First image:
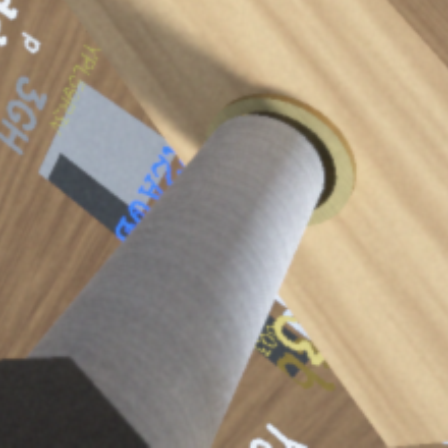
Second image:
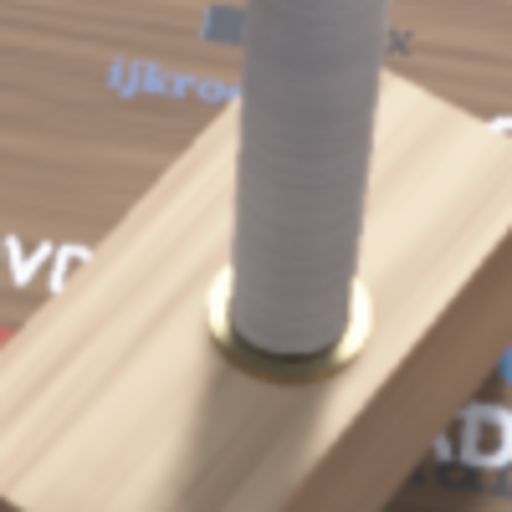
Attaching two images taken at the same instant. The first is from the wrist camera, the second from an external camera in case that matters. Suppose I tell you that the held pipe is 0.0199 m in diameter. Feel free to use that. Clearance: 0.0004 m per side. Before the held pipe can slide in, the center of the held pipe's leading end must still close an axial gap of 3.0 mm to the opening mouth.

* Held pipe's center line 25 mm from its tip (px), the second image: (300, 199)
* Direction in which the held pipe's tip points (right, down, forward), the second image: [0.00, 0.57, 0.82]
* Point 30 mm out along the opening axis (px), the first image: (219, 238)
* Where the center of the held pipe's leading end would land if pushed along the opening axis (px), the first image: (267, 159)
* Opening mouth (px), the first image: (273, 162)
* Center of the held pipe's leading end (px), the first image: (262, 165)
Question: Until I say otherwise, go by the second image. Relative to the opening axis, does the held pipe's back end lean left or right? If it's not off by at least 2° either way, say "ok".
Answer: ok
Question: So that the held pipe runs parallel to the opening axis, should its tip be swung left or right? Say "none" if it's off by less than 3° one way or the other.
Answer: none
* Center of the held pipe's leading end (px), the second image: (290, 304)
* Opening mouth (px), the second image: (289, 310)
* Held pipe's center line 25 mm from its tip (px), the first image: (223, 228)
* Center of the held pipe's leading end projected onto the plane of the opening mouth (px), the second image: (288, 316)
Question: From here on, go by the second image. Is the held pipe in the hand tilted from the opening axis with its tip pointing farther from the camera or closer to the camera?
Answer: Closer
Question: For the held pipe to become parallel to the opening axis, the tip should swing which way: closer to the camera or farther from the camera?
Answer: Farther
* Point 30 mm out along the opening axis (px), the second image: (305, 189)
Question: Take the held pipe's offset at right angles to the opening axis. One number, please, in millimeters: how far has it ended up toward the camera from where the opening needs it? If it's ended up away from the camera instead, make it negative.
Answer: +1.2 mm
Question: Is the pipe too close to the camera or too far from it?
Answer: Too close
